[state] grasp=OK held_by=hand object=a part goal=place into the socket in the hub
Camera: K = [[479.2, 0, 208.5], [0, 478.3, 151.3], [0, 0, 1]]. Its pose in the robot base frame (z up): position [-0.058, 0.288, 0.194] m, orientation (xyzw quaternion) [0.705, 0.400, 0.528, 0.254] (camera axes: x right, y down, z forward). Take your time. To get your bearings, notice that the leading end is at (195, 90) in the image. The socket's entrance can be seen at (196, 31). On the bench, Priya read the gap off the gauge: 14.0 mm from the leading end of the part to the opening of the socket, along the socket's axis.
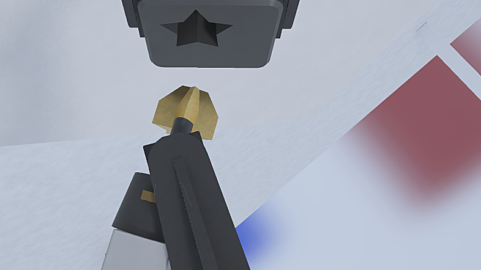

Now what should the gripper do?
Tilt the part's rear end 15.2° right and 8.4° towards the camera, pivoting on its leading end. Move the part 15.8 mm towards the camera. Then slide it straight in.

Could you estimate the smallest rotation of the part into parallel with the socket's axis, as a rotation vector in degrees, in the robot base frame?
[-16, -5, -3]

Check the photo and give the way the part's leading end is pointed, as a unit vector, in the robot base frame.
[-0.10, 0.76, -0.64]

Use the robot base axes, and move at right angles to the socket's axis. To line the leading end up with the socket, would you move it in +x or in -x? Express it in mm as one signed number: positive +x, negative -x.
-15.6

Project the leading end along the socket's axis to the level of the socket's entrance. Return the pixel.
(195, 54)

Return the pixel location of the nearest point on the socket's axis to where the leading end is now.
(196, 69)

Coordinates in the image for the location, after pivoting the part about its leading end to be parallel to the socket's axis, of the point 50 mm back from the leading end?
(192, 232)
